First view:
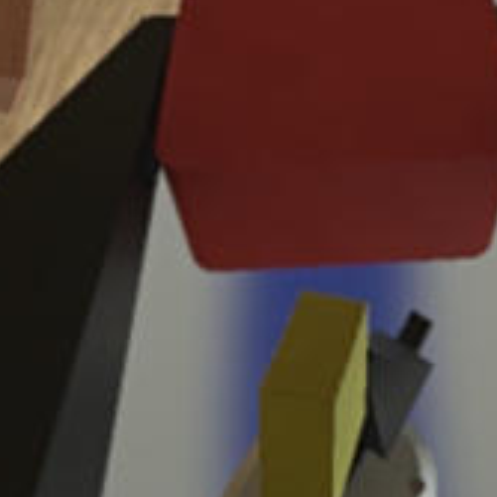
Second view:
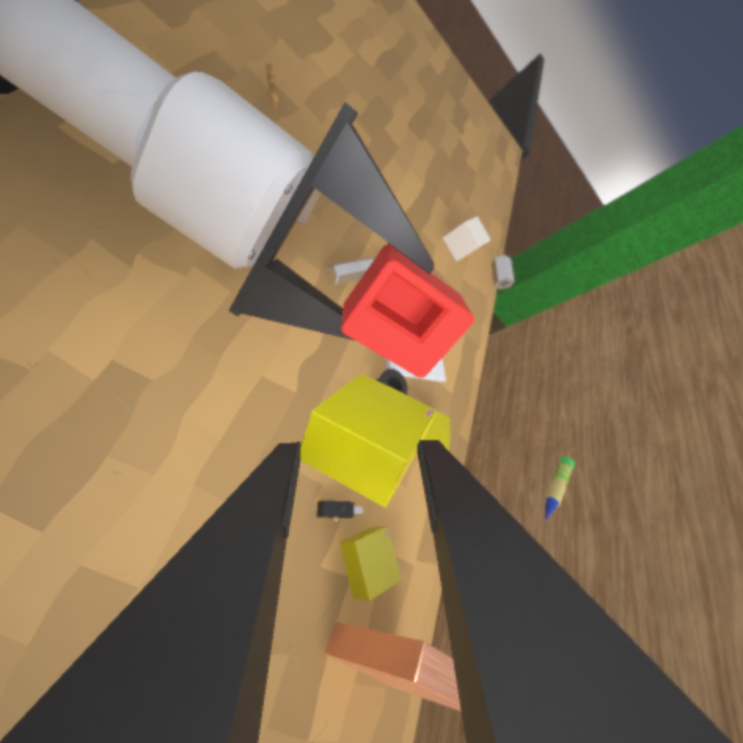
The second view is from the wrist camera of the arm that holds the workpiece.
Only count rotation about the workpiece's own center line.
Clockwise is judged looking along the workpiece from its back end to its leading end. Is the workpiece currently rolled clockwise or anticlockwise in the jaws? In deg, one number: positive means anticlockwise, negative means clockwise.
-20
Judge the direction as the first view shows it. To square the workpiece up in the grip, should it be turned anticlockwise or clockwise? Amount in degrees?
20° clockwise
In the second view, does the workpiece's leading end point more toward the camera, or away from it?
away
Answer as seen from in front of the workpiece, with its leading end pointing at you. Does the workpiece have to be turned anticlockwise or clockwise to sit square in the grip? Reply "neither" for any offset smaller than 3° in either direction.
clockwise
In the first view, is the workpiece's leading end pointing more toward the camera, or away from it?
toward
